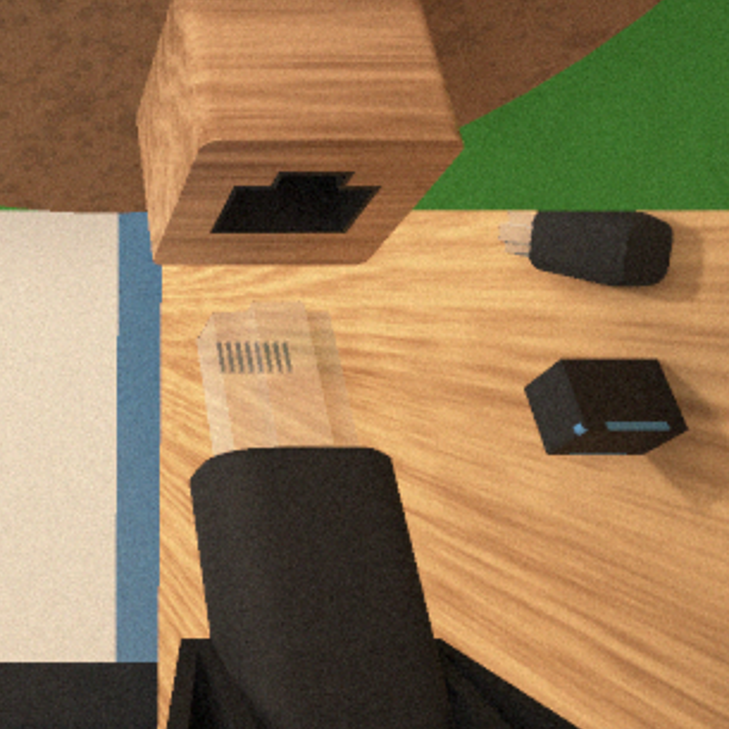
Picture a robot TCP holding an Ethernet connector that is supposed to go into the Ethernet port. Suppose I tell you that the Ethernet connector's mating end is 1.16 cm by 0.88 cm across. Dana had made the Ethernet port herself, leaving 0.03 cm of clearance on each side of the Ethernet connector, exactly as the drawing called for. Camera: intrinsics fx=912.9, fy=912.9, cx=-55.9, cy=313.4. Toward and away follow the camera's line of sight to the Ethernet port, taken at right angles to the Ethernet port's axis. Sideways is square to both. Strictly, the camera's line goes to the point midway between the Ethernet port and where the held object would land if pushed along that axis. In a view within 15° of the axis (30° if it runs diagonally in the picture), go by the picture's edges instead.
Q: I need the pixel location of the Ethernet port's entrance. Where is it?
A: (292, 210)
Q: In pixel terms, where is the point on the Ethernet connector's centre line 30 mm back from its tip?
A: (317, 630)
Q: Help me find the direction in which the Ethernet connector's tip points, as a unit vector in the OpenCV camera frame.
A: [-0.01, -0.89, 0.45]
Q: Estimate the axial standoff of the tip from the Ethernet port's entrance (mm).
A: 6.4 mm
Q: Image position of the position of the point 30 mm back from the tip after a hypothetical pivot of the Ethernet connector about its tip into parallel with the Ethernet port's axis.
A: (311, 631)
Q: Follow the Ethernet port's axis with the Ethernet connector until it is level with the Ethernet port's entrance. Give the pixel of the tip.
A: (251, 269)
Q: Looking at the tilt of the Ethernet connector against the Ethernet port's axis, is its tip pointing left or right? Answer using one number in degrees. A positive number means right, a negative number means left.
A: -1
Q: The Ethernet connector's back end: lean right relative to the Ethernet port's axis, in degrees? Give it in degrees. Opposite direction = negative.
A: 1
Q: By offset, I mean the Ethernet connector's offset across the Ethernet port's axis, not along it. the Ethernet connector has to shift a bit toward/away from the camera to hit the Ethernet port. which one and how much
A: toward, 10.7 mm
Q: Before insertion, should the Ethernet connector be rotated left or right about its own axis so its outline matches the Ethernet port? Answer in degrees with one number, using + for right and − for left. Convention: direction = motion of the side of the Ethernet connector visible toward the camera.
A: 0
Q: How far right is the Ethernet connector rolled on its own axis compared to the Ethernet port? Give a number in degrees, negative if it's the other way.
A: 0
